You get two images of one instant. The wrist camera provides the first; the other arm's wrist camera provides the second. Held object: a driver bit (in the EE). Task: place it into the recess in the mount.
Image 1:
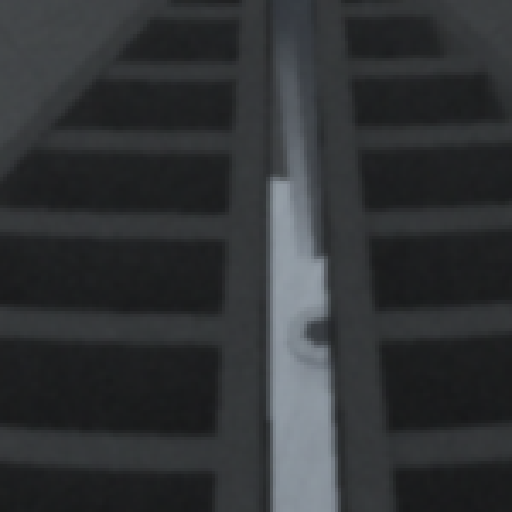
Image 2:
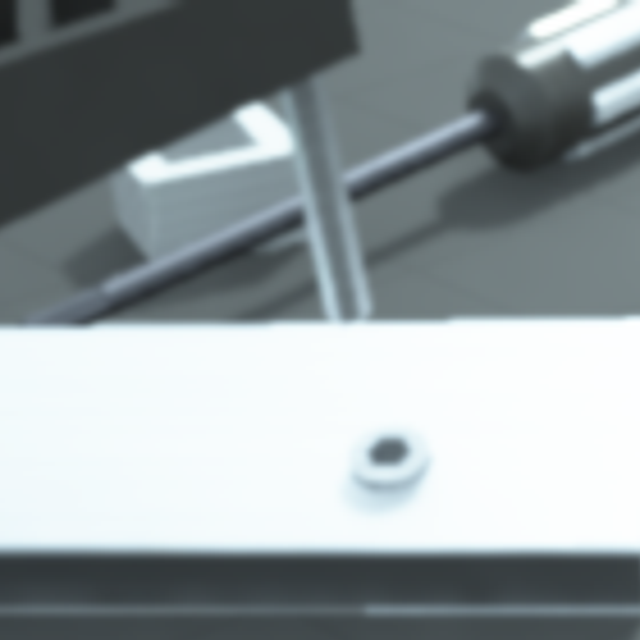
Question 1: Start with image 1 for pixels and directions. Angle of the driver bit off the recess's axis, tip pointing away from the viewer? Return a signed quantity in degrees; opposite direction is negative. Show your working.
If it were straight, the driver bit would be seen about 43° from end-on
It's seen about 43° from end-on
Its tail end leans 43 - 43 = 0°
Final answer: 0

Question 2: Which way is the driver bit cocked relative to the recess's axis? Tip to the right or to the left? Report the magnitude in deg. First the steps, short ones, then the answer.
Tip at (313, 249)
20 mm back along its center line: (299, 84)
If it were straight, that would be at (311, 85)
The difference has a component of 12.7 px to the left
At about 12.22 px/mm, that's 12.7 / 12.22 = 1.0 mm
Its tail end leans asin(1.0 / 20) = 3° that way, so its tip points to the right
Final answer: Right, 3°

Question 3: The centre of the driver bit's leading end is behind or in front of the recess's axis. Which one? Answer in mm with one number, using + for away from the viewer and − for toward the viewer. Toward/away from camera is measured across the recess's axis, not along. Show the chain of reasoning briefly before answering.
Image 1: tip at (313, 249), recess at (322, 332)
Image 2: tip at (350, 315), recess at (388, 451)
Let g be the gap along the axis, d the offset away from image 1's camera, and s the offset to the right in image 1
s ≈ -0.8 mm
In image 1 it looks 7.9 mm out along the axis: 0.62 g + 0.79 d = 7.9
In image 2 it looks 11.2 mm out along the axis: 0.77 g - 0.04 d - 0.63 s = 11.2
Solving: g = 13.8 mm, d = -0.9 mm
Final answer: -0.9

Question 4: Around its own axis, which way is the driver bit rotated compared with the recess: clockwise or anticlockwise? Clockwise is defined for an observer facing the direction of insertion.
Anticlockwise

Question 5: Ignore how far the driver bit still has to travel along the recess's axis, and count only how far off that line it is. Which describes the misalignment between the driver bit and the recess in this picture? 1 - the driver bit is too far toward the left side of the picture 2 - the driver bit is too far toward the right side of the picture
1

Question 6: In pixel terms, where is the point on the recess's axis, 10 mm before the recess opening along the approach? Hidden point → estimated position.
(322, 269)

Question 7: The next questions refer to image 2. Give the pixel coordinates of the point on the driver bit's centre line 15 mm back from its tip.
(315, 152)

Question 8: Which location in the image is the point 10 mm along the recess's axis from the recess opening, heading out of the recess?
(368, 357)

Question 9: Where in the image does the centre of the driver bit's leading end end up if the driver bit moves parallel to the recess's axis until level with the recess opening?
(379, 447)

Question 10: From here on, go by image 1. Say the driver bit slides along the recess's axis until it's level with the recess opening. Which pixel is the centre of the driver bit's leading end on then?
(314, 337)
